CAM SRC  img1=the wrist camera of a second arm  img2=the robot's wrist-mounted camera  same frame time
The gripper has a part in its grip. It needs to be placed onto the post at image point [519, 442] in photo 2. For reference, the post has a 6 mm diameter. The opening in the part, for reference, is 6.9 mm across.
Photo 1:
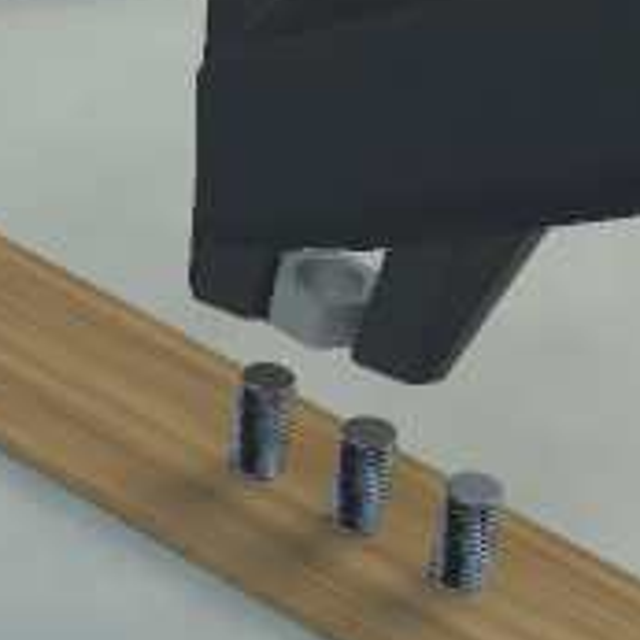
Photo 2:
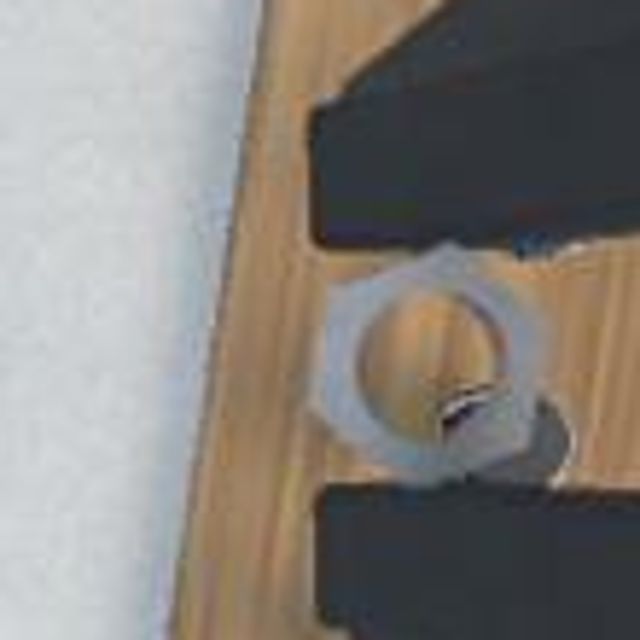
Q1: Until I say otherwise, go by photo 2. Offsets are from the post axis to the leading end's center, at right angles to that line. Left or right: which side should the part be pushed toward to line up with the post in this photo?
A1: right
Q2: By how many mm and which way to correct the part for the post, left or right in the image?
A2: 7 mm right
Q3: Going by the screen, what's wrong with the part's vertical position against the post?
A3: It's high
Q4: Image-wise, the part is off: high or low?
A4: High
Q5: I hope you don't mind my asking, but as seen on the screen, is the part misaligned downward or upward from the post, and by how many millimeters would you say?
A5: Upward, 4 mm
